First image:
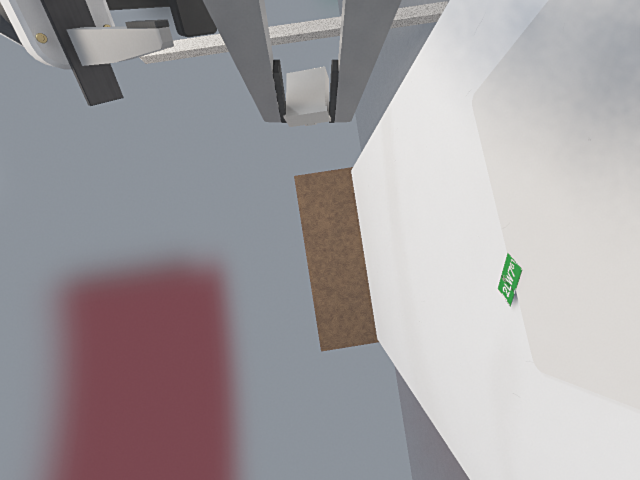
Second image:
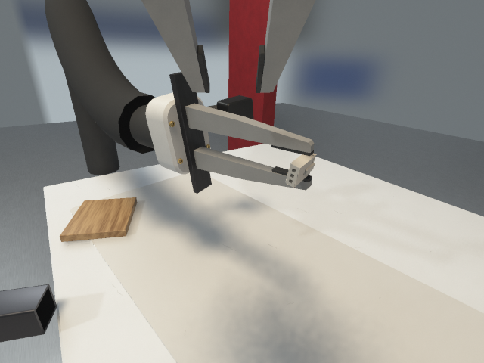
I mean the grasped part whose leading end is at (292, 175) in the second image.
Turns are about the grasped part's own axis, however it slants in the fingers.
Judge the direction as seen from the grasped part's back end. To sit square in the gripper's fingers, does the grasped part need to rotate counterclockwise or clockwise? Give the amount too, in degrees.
14° clockwise

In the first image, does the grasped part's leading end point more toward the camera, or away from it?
away

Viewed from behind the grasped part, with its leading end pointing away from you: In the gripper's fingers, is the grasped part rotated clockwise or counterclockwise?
counterclockwise

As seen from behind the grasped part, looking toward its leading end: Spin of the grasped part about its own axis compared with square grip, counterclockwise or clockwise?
counterclockwise

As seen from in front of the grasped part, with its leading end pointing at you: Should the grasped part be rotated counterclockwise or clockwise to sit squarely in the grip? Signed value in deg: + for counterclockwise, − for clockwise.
14
